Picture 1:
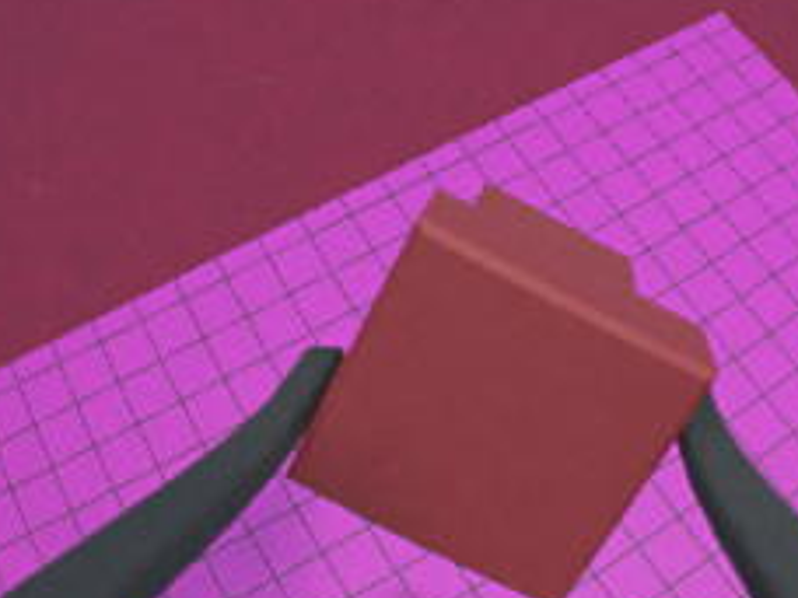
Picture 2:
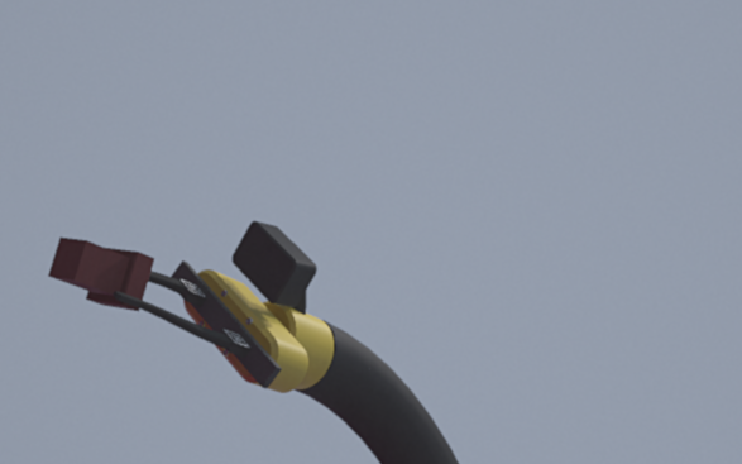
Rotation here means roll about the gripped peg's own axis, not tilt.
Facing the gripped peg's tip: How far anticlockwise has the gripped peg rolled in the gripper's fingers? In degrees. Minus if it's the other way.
29

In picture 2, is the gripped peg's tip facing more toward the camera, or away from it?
Toward
